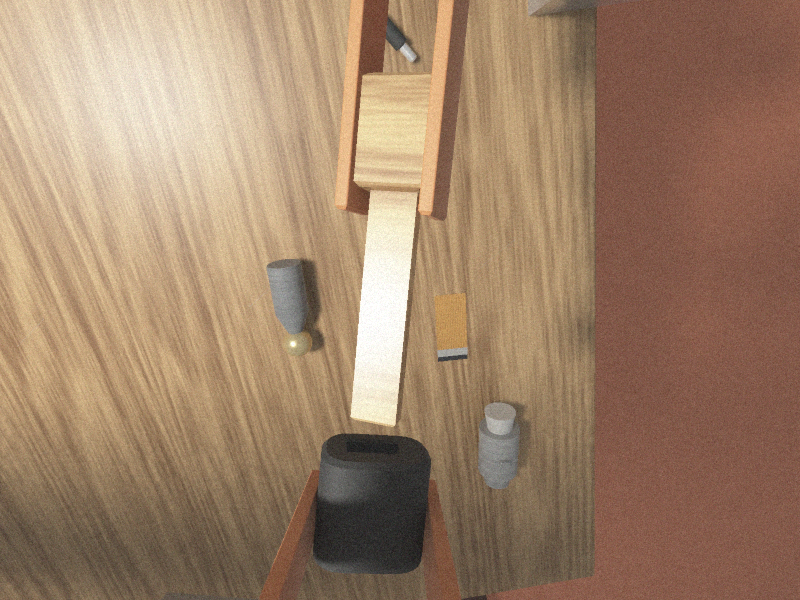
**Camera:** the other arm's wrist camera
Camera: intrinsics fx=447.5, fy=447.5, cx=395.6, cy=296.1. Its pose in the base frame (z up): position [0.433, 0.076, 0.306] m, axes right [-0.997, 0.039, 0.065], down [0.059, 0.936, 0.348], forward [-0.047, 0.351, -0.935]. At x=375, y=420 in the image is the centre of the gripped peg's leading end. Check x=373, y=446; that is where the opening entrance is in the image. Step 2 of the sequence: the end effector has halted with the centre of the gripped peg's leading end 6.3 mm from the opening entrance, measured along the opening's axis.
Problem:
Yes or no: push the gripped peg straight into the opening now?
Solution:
No. Roll the gripped peg 21° anticlockwise, as seen from its tail end. Then slide it straight in.
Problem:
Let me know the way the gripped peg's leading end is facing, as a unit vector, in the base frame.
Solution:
[0.15, 0.95, 0.26]
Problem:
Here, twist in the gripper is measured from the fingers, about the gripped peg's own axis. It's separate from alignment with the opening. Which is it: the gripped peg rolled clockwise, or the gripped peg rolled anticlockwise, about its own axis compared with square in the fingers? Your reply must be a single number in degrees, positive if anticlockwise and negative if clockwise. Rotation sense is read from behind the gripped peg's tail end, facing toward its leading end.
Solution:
3
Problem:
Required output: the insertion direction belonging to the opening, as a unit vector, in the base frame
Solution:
[0.15, 0.95, 0.27]
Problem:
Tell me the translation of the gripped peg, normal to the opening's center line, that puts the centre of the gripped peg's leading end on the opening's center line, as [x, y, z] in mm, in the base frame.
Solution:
[0.0, 0.0, 0.1]
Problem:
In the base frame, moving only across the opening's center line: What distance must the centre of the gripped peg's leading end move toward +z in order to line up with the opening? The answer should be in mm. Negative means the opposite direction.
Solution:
0
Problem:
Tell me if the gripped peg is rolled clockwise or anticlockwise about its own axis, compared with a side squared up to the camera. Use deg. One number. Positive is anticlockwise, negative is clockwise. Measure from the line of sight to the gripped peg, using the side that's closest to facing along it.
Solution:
-16
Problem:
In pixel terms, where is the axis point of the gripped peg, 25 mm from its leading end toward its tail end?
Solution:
x=385, y=319
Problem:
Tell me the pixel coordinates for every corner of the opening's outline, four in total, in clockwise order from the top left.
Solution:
x=347, y=439, x=397, y=441, x=400, y=453, x=346, y=450
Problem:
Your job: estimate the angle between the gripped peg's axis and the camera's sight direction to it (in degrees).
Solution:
70°
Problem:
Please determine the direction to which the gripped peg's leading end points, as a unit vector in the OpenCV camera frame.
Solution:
[-0.09, 0.99, 0.08]
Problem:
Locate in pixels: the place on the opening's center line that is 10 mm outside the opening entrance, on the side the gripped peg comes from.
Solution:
x=377, y=406
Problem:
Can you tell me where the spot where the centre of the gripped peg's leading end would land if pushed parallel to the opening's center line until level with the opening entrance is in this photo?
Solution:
x=373, y=445
